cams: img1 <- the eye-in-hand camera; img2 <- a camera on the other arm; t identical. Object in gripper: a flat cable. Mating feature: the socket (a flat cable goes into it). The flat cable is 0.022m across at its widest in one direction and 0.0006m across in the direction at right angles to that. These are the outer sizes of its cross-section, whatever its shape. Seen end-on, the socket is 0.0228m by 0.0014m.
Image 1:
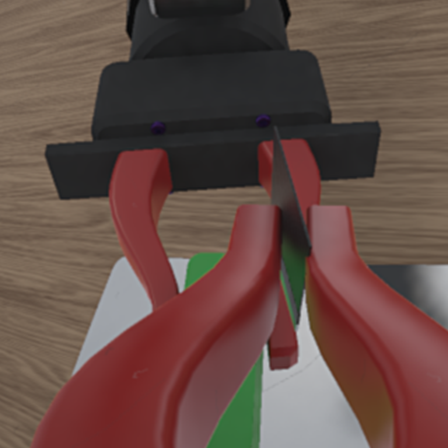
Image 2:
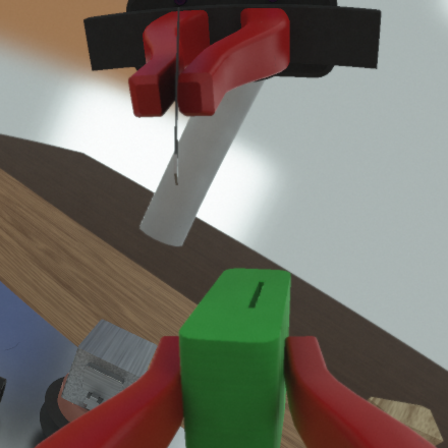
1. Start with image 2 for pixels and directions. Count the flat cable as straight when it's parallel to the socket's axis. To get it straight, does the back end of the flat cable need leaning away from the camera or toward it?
Toward the camera
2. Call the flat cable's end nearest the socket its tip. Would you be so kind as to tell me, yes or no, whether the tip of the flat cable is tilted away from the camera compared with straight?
No
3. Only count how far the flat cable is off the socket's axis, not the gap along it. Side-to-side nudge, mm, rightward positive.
18.6 mm
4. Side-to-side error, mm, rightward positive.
-18.6 mm
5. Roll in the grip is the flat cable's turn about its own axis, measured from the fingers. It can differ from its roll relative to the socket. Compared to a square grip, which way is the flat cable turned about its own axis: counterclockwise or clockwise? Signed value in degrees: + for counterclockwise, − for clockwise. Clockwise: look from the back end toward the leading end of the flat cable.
15
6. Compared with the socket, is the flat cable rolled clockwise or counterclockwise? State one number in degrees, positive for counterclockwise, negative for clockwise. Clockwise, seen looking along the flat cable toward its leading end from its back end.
16
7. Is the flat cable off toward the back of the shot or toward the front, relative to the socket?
Toward the front
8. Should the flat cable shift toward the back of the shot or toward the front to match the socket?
Toward the back
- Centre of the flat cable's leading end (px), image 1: (283, 281)
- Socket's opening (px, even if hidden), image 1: (205, 358)
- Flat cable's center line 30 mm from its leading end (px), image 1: (289, 208)
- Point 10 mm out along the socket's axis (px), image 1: (201, 339)
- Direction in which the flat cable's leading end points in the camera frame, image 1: [-0.07, 0.55, 0.83]
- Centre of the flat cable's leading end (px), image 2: (176, 179)
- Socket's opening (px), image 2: (256, 292)
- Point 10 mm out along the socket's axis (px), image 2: (257, 252)
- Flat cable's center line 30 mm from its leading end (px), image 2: (177, 56)
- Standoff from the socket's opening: 27.4 mm
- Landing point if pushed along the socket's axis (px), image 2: (179, 295)
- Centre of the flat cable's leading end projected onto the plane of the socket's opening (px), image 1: (282, 342)
